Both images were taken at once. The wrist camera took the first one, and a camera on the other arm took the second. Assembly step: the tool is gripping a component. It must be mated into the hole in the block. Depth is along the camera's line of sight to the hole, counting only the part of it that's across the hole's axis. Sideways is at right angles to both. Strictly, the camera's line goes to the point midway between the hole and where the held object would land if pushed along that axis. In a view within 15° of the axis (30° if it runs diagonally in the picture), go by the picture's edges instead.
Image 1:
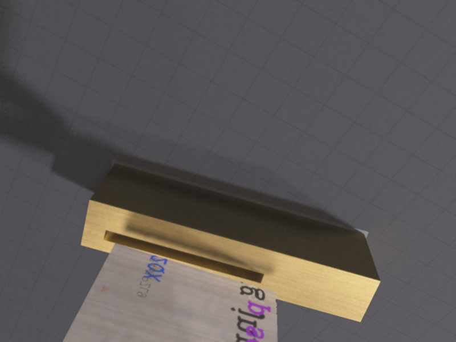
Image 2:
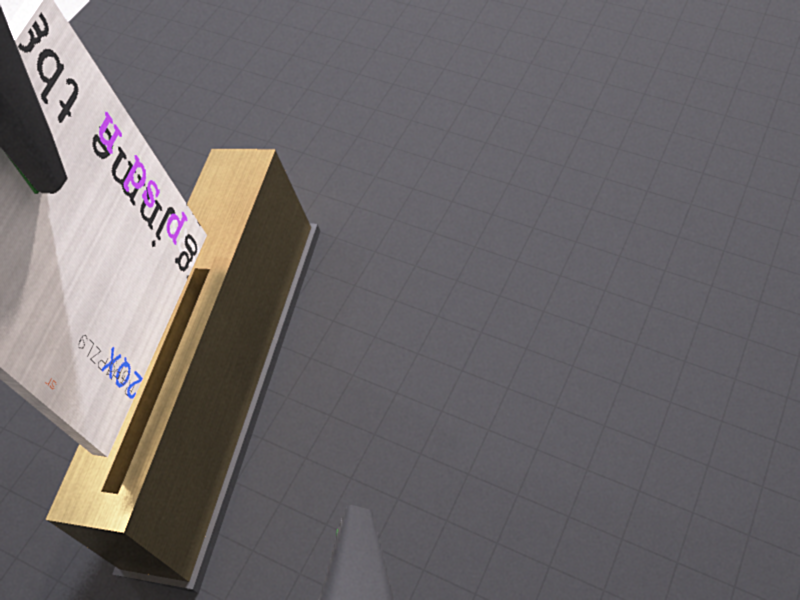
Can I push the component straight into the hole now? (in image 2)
No. Shift the component 4.5 mm left and 3.3 mm to the near side. Then slide it straight in.
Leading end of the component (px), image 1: [195, 272]
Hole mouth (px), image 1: [184, 257]
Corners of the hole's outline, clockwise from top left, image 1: [105, 230], [264, 274], [260, 283], [103, 239]
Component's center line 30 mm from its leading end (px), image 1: [183, 322]
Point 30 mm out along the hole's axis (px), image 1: [171, 304]
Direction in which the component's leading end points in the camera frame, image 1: [0.07, -0.38, 0.92]
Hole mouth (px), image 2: [159, 372]
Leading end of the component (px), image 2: [154, 337]
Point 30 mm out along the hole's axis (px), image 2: [103, 307]
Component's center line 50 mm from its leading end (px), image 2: [45, 211]
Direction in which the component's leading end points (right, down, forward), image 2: [0.23, 0.56, 0.80]
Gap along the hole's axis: 7.9 mm
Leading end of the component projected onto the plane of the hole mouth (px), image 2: [167, 353]
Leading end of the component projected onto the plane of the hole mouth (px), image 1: [197, 260]
